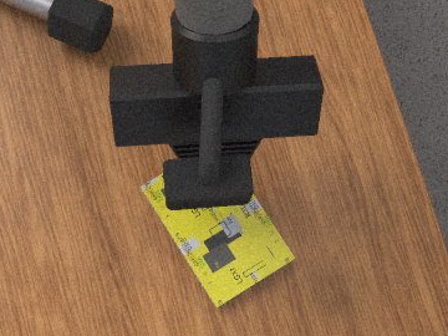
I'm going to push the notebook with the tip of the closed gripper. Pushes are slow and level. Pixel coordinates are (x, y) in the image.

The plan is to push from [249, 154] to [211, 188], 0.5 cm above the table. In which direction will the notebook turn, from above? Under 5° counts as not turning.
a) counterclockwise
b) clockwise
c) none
a
